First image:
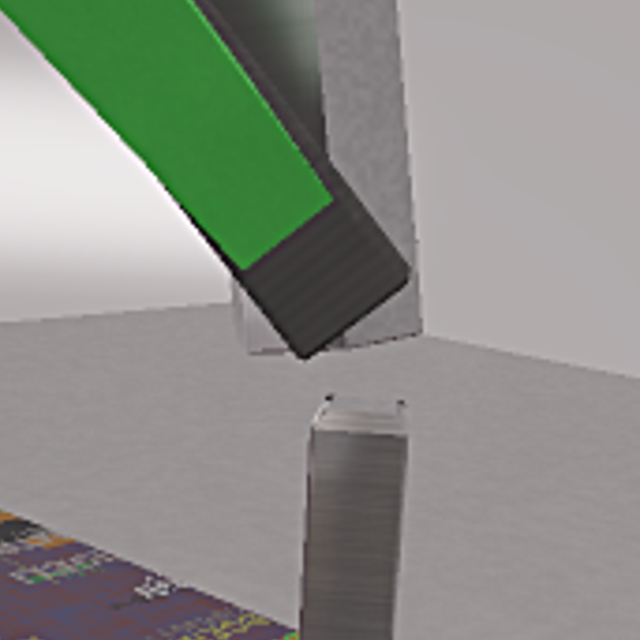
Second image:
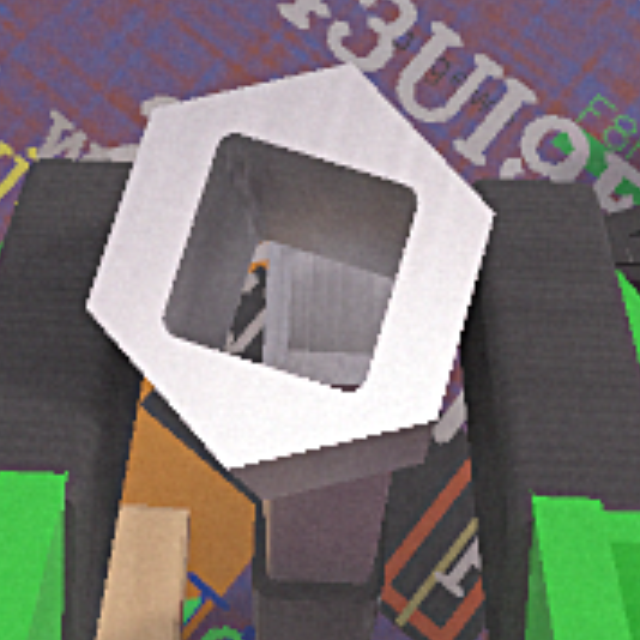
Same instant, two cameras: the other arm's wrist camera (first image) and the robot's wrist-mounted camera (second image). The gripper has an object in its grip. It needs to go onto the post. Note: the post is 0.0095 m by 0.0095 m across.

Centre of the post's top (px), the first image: [363, 405]
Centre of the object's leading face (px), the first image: [327, 339]
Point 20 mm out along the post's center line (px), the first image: [377, 198]
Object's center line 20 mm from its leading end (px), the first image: [307, 130]
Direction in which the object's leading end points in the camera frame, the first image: [0.08, 0.97, 0.22]
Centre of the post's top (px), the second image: [339, 303]
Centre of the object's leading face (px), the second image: [312, 340]
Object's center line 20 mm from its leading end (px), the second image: [301, 299]
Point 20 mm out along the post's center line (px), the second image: [348, 205]
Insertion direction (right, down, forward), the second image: [0.00, 0.48, 0.88]
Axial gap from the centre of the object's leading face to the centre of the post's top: 6 mm
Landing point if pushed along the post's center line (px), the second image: [310, 364]
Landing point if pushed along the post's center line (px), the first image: [324, 398]

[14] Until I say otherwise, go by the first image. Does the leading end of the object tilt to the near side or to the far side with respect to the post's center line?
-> Near side

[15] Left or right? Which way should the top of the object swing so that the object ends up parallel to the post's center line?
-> Right

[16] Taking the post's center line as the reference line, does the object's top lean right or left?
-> Left

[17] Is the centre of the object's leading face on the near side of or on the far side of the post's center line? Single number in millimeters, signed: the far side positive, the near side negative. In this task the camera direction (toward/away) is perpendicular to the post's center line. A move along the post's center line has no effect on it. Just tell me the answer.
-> 2

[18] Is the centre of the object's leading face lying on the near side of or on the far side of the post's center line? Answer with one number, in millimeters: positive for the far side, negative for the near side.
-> 2

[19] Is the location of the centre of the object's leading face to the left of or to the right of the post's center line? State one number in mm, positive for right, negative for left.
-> -4

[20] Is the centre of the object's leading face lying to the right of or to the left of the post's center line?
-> Left

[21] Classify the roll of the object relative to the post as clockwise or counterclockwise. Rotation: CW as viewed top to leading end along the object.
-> Clockwise
